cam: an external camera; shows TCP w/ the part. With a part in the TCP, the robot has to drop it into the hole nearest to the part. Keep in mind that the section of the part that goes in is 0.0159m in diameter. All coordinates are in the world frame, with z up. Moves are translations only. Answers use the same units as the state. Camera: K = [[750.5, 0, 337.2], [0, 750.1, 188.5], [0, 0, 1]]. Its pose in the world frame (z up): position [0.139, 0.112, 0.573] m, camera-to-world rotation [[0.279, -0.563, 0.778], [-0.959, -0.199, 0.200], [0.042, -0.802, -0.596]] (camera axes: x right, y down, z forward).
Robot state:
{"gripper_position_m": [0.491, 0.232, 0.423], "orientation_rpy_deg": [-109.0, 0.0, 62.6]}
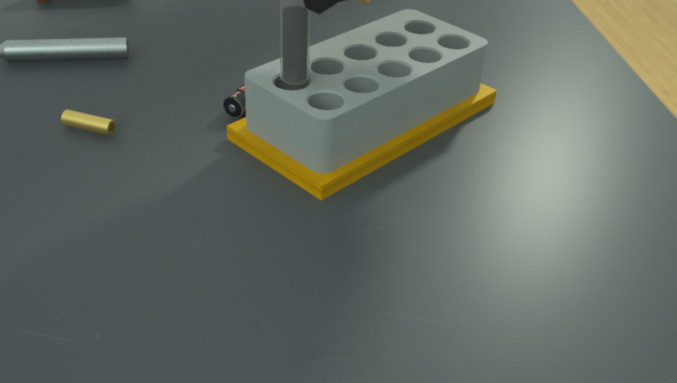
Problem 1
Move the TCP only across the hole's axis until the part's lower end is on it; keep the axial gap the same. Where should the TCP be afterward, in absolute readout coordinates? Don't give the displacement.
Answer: [0.491, 0.234, 0.423]
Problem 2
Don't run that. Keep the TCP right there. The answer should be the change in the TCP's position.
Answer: [0.000, 0.000, 0.000]
